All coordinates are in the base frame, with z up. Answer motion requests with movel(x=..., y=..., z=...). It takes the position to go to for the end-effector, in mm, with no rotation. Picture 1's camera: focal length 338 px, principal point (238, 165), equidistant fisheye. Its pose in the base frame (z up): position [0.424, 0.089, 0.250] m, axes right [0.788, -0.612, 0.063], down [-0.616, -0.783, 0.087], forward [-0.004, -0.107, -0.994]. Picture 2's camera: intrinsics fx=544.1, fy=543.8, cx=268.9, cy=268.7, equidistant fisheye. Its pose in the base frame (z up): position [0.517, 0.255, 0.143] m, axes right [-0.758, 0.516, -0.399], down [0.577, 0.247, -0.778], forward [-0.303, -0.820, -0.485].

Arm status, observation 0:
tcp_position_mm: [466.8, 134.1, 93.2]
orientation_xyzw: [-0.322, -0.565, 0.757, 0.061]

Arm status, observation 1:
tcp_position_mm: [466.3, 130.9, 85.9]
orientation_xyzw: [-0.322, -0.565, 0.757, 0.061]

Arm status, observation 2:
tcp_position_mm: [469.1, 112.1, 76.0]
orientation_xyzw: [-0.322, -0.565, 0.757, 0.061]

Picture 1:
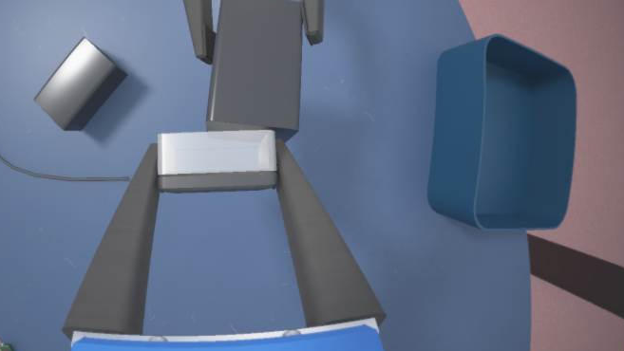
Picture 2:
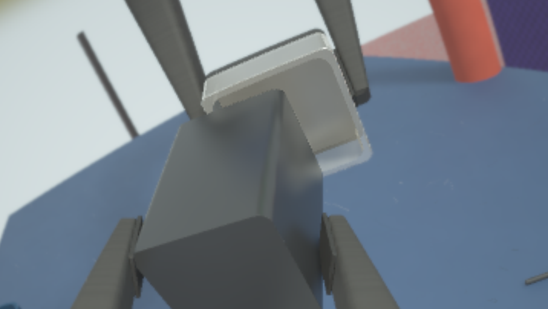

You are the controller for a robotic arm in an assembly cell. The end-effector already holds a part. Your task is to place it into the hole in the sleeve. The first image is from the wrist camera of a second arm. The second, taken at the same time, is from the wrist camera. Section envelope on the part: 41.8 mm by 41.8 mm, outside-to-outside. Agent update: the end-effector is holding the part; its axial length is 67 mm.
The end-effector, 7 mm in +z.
movel(x=469.1, y=112.1, z=83.0)

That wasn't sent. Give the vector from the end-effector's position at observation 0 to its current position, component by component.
[2.3, -22.0, -17.2]
